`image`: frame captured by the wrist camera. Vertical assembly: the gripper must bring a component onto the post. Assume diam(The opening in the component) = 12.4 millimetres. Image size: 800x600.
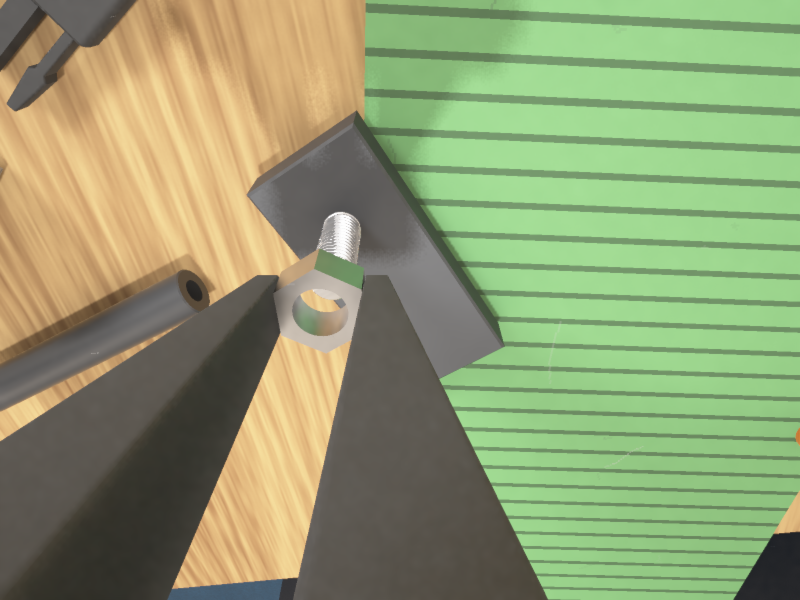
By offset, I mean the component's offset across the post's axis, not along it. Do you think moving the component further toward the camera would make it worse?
Yes
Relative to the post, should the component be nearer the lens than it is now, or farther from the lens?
Farther
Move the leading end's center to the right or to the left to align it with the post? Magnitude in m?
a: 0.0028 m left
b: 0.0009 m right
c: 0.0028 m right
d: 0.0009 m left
b
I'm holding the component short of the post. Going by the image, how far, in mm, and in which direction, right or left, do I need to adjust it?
0.9 mm, right
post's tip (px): (331,281)
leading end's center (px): (325,289)
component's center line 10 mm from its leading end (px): (320,312)
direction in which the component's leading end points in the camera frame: [0.00, -0.52, 0.85]
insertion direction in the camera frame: [0.00, -0.52, 0.85]
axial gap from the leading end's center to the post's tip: 0.0110 m
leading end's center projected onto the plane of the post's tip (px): (330,267)
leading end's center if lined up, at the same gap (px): (326,304)
